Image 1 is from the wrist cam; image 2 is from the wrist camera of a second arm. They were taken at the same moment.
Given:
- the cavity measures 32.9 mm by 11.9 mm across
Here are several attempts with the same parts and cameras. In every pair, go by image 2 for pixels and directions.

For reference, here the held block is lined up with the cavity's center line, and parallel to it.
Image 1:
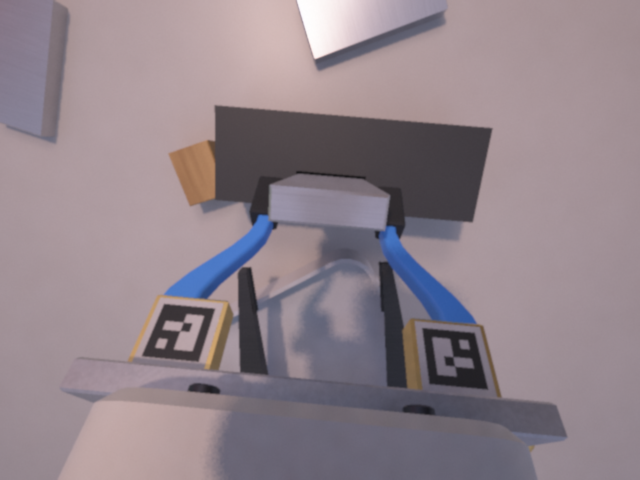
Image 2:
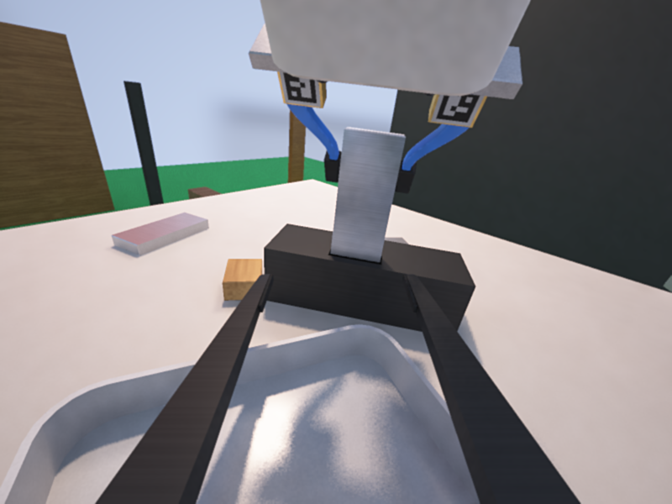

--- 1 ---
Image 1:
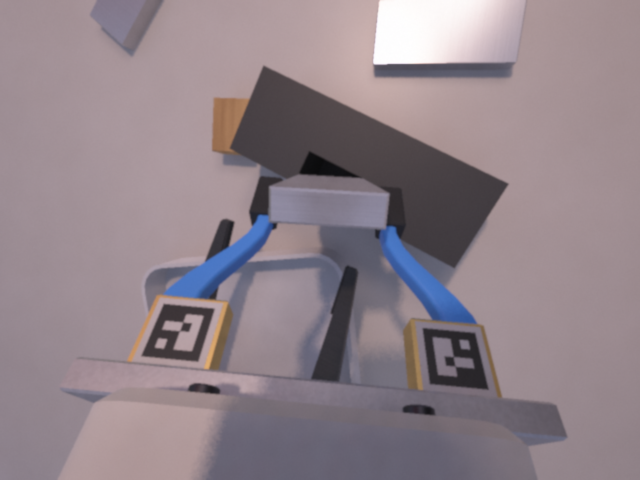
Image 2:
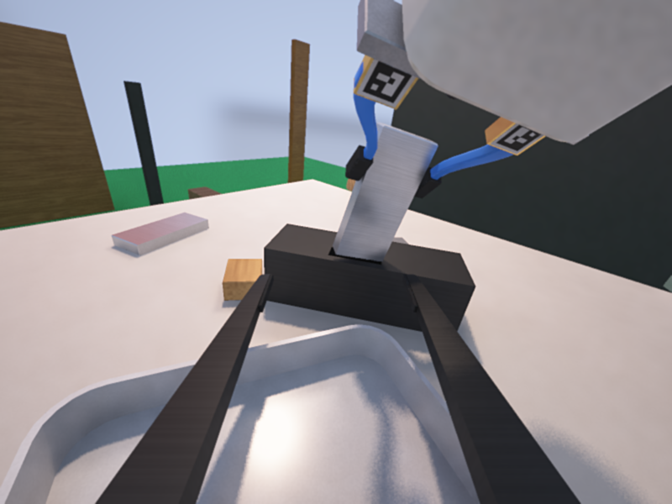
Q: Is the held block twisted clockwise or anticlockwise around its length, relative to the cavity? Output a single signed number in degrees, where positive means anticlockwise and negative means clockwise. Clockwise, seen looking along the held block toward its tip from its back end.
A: 23

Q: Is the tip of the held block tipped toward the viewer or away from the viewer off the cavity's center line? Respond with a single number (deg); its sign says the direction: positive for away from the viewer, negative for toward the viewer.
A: 1
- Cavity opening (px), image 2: [355, 255]
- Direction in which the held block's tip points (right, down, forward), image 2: [-0.31, 0.81, 0.51]
